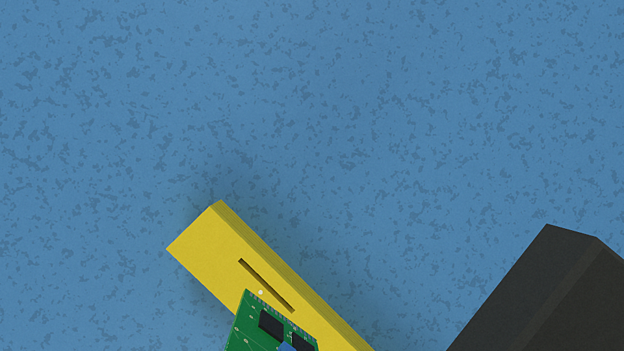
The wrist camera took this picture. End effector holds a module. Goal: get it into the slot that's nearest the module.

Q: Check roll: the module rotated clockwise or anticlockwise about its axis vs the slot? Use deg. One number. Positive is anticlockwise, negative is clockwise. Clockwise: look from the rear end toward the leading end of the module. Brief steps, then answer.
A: Across its leading end, its midline runs from [244, 289] to [315, 341]
Matched to the slot, that would run from [248, 284] to [311, 345]
So it's rolled about 8° anticlockwise
So: 8

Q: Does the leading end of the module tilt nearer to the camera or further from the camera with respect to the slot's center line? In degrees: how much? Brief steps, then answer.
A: Leading end at [280, 315]
20 mm back along its center line: [279, 343]
If it were straight, that would be at [277, 345]
The difference has a component of 2.8 px nearer to the camera
At about 2.96 px/mm, that's 2.8 / 2.96 = 0.9 mm
Its rear end leans asin(0.9 / 20) = 3° that way, so its leading end points further from the camera
So: Further, 3°

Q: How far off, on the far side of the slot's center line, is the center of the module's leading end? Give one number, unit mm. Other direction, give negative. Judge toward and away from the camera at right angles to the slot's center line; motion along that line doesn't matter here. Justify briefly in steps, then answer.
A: Leading end at [280, 315], slot at [266, 286]
Gap along the axis ≈ 25.0 mm
Pushed straight in, it lands at [282, 289]
Its miss has a component of 1.0 px further from the camera
Scale that way ≈ 2.11 px/mm
Offset = 1.0 / 2.11 = 0.5 mm
So: 0.5

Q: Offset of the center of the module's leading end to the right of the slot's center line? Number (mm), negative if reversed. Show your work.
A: Leading end at [280, 315], slot at [266, 286]
Gap along the axis ≈ 25.0 mm
Pushed straight in, it lands at [282, 289]
Its miss has a component of 16.5 px to the right
Scale that way ≈ 2.15 px/mm
Offset = 16.5 / 2.15 = 7.7 mm
So: 7.7

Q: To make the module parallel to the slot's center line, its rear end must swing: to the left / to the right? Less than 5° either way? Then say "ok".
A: ok
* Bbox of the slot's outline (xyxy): [237, 257, 295, 313]
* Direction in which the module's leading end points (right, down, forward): [-0.09, -0.01, 1.00]
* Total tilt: 3°
